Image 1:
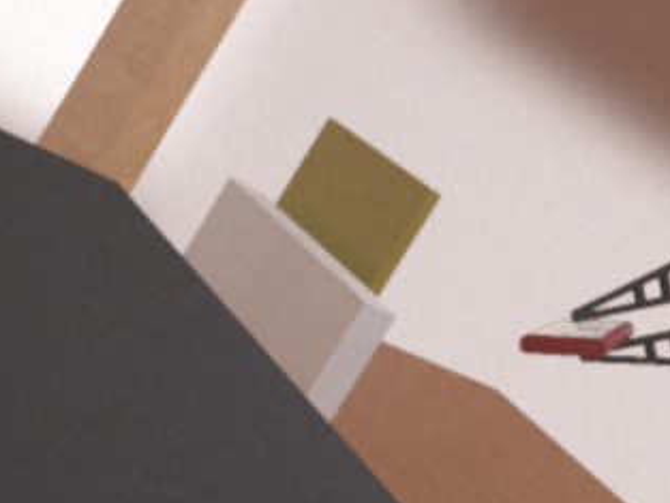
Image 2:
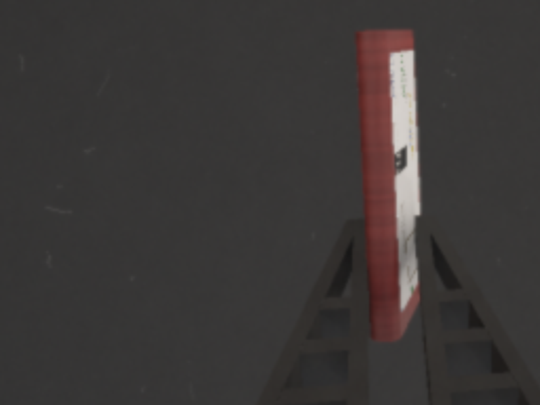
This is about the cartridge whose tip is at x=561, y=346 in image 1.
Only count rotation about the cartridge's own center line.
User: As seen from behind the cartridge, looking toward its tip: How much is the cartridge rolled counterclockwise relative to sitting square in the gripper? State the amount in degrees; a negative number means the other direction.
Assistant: 14
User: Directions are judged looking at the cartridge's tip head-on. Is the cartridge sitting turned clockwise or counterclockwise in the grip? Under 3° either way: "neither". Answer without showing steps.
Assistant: clockwise
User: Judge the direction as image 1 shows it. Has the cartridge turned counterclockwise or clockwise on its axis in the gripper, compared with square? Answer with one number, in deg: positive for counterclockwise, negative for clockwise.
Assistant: -14
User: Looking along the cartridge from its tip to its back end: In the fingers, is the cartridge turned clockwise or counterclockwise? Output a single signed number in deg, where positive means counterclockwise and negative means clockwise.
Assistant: -14
